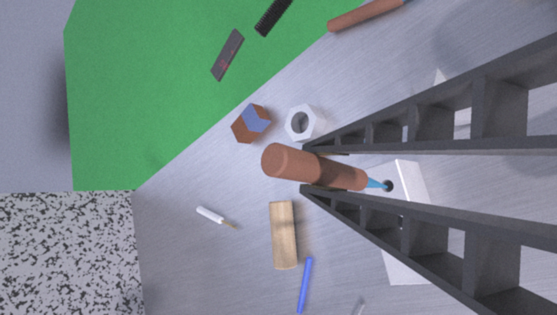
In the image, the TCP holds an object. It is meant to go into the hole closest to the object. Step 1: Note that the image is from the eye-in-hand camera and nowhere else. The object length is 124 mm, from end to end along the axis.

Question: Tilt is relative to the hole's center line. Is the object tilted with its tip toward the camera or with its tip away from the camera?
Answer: It's tilted 2° with its tip away from the camera.

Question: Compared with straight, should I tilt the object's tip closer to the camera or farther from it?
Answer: Closer to the camera.

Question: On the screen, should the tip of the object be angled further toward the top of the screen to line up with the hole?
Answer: Yes

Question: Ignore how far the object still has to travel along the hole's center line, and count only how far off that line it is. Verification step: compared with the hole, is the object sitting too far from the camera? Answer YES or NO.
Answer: NO
